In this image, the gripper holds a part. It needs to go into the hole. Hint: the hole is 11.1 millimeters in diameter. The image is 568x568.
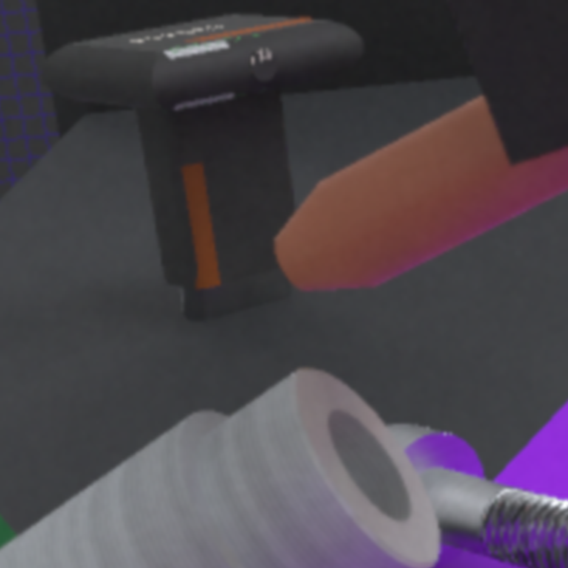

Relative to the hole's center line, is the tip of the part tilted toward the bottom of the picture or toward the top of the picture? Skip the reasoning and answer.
up
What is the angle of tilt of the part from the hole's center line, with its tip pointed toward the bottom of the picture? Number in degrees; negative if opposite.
-8
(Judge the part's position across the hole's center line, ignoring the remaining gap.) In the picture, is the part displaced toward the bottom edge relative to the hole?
No
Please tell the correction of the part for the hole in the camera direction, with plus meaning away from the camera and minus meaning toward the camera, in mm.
-7.9 mm
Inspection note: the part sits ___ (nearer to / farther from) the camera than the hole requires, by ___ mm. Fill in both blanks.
Farther from, 7.9 mm
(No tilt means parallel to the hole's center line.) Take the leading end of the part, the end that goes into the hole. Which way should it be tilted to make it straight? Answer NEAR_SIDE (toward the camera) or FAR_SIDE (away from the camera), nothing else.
NEAR_SIDE
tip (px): (294, 262)
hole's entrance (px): (370, 465)
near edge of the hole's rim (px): (353, 481)
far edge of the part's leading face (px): (305, 256)
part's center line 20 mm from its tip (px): (488, 161)
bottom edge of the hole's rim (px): (408, 519)
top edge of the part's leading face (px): (279, 234)
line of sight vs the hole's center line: 71 degrees
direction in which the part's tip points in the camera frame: [-0.86, 0.38, 0.35]
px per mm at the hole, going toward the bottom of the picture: 12.0
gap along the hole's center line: 2.3 mm
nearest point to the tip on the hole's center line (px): (391, 451)
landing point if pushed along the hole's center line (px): (273, 276)
